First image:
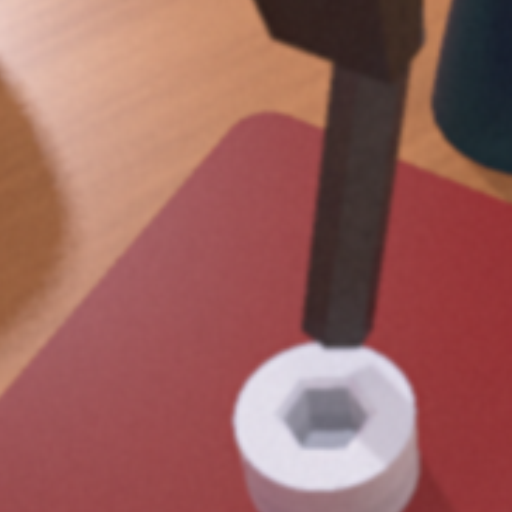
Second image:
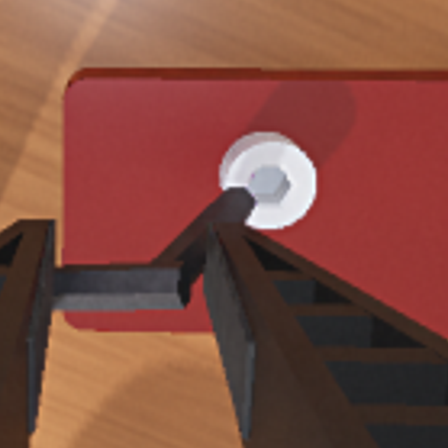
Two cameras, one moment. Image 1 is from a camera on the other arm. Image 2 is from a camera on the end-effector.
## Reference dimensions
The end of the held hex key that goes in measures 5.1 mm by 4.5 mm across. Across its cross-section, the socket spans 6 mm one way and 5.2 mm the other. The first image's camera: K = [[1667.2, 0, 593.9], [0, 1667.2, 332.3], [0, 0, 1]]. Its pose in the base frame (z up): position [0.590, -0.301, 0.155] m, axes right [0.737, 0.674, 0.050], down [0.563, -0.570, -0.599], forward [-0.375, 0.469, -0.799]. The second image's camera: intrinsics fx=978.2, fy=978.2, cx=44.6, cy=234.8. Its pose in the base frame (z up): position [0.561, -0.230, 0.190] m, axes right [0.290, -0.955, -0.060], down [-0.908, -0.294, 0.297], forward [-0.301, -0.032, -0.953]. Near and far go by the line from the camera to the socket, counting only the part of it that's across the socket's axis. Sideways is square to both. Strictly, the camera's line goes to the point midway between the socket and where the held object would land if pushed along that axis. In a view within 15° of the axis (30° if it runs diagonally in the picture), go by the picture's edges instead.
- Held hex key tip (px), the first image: (336, 333)
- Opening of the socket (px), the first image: (325, 414)
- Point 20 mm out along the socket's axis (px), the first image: (299, 228)
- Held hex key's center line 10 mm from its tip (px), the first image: (352, 212)
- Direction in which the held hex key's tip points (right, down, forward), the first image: [-0.19, 0.81, 0.55]
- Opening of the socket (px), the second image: (270, 186)
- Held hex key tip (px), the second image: (238, 202)
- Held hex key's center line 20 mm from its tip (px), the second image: (199, 244)
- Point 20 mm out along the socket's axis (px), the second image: (297, 228)
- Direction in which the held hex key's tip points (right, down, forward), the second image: [0.40, -0.28, 0.87]
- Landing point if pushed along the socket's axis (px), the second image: (236, 196)
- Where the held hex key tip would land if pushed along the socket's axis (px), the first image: (339, 357)
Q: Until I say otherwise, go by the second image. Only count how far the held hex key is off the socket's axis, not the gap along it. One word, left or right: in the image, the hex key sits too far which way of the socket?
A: left
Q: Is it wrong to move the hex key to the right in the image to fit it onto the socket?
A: No
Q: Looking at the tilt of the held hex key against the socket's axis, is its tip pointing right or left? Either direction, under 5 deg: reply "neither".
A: Right
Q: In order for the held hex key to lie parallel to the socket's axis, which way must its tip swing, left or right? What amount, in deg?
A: 18 deg left
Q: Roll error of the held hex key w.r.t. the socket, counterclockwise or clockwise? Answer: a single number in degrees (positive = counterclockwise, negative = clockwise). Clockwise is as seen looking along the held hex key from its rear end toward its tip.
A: 10
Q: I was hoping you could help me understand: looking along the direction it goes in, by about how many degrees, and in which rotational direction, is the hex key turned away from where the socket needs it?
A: 10° counterclockwise
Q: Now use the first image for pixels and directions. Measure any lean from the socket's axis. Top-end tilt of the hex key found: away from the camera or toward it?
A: The top end is tilted 17° away from the camera.
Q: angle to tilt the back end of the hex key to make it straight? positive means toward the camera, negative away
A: +17°
